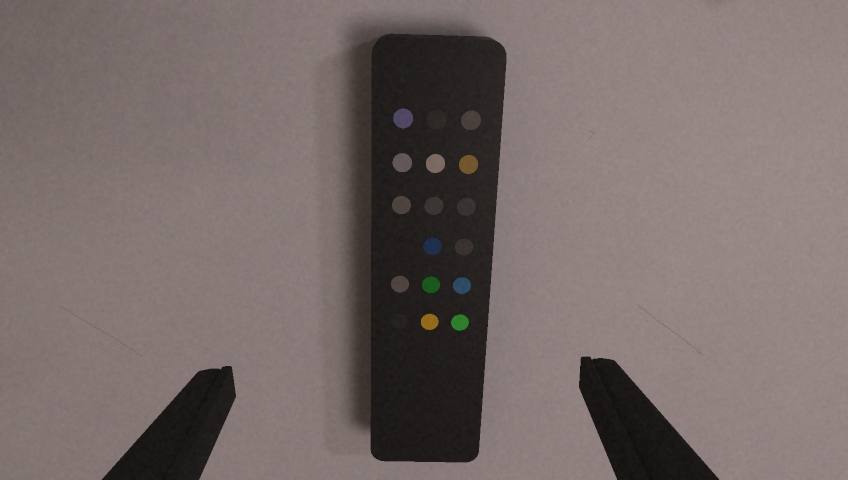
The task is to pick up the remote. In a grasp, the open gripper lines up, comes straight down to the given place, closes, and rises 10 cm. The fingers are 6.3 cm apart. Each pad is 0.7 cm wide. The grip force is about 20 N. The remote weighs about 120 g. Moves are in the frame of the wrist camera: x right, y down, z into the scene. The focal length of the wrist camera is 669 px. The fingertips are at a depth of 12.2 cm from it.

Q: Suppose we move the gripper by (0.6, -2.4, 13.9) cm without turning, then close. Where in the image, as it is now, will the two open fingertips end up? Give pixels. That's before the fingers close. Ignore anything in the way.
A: (349, 245) and (511, 240)

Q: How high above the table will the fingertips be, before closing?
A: 1.1 cm

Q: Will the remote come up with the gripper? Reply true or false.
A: true

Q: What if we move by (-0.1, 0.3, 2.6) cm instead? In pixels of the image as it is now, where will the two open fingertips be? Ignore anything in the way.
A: (264, 368) and (548, 360)

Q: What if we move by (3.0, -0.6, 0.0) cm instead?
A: (399, 345) and (744, 336)

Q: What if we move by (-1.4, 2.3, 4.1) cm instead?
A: (224, 438) and (482, 431)

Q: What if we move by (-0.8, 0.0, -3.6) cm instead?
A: (92, 440) and (582, 426)

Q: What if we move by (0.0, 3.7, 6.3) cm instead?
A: (298, 467) and (526, 461)

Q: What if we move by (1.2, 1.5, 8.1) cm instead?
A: (350, 372) and (558, 367)
